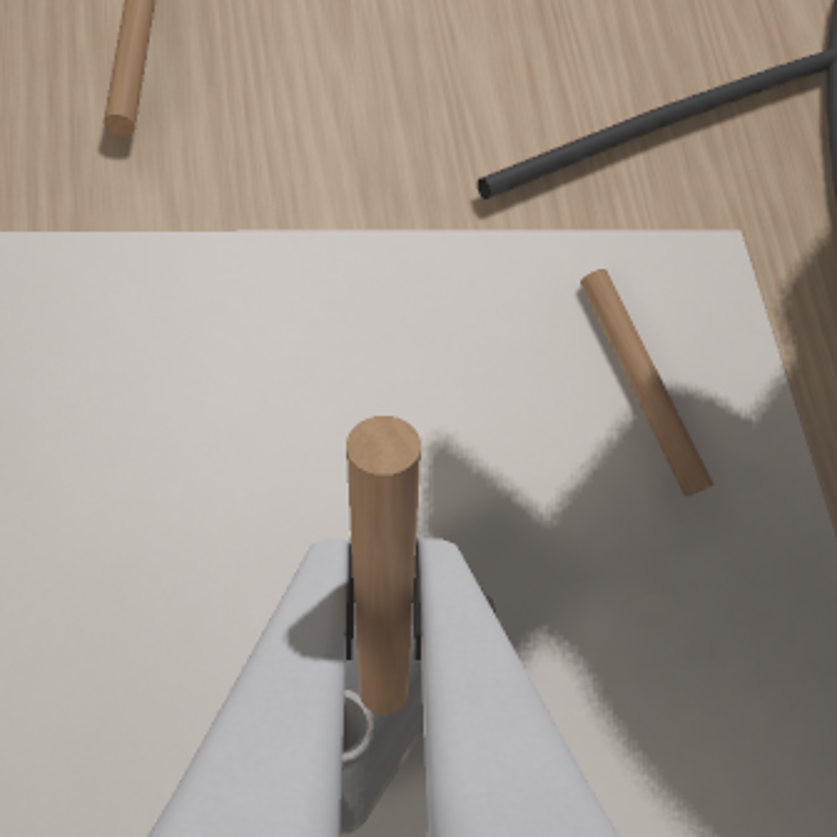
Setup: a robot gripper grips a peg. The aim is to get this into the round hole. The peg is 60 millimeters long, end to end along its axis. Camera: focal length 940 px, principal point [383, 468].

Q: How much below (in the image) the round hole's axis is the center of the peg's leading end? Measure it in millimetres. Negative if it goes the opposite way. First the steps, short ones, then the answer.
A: Tip at [383, 691], round hole at [339, 725]
Gap along the axis ≈ 23.1 mm
Pushed straight in, it lands at [352, 706]
Its miss has a component of 18.3 px up in the image
Scale that way ≈ 6.09 px/mm
Offset = 18.3 / 6.09 = 3.0 mm
=> -3.0

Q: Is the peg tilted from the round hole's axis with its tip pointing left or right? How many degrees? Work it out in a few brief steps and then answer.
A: Tip at [383, 691]
50 mm back along its center line: [383, 500]
If it were straight, that would be at [499, 631]
The difference has a component of 103.8 px left
At about 9.46 px/mm, that's 103.8 / 9.46 = 11.0 mm
Its back end leans asin(11.0 / 50) = 13° that way, so its tip points right
=> Right, 13 deg

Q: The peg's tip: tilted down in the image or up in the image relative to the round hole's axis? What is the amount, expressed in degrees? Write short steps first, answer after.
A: Tip at [383, 691]
50 mm back along its center line: [383, 500]
If it were straight, that would be at [499, 631]
The difference has a component of 132.8 px up in the image
At about 9.58 px/mm, that's 132.8 / 9.58 = 13.9 mm
Its back end leans asin(13.9 / 50) = 16° that way, so its tip points down in the image
=> Down, 16 deg

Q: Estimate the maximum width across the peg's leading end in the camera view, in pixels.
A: 49 px

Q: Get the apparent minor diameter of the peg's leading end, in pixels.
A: 46 px

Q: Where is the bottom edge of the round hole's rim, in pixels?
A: [339, 754]

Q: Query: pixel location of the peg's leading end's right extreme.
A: [407, 689]

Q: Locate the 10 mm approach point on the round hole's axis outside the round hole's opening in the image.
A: [351, 719]

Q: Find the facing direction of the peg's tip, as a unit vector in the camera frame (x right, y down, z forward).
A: [0.00, 0.59, 0.81]

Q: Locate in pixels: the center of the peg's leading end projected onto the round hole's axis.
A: [369, 711]
